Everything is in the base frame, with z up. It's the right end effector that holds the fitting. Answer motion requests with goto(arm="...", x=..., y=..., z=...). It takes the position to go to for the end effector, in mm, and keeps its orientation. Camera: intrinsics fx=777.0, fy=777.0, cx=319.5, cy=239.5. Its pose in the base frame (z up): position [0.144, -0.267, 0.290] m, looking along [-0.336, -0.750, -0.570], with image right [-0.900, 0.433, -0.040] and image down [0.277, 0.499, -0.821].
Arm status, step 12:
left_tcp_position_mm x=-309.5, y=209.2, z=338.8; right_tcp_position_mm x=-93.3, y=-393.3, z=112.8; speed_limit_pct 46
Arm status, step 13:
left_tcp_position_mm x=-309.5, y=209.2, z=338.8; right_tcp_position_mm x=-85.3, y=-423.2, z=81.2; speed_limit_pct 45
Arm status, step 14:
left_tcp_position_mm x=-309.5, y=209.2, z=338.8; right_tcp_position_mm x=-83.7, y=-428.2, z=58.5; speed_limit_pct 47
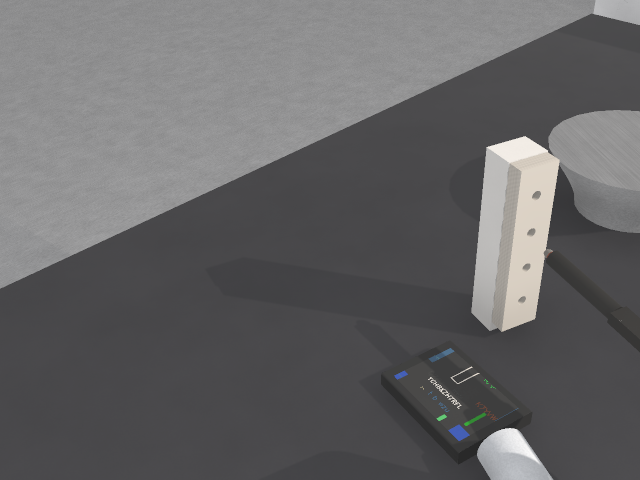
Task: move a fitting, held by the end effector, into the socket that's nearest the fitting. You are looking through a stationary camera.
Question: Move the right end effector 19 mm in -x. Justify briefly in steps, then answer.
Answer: Now at x=-83.7, y=-428.2, z=58.5
Move by x=-19.0, y=0.0, z=0.0
x: -83.7 - 19.0 = -102.7
y: -428.2 + 0.0 = -428.2
z: 58.5 + 0.0 = 58.5
Answer: goto(arm="right", x=-102.7, y=-428.2, z=58.5)
